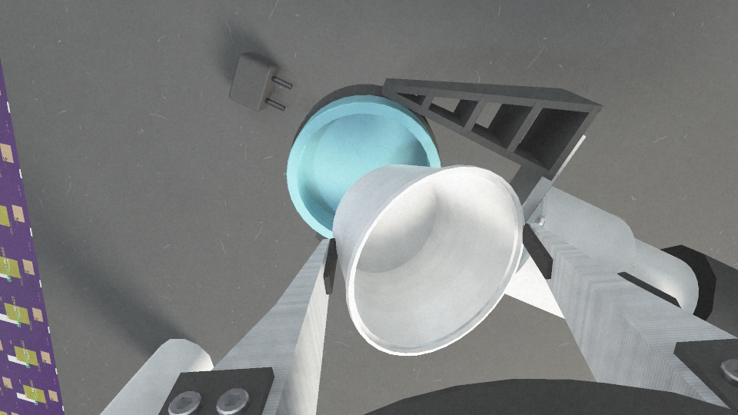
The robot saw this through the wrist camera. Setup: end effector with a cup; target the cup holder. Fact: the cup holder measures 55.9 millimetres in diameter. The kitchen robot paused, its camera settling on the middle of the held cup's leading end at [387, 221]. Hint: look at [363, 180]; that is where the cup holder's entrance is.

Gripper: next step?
Swing the cup's tail end 27° left, pivoting on its leading end. Move the cup 9 mm left and 8 mm towards the camera. Then slide it straight in.
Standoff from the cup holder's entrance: 21 mm
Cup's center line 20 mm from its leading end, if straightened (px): [389, 248]
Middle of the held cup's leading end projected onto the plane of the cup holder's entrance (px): [386, 199]
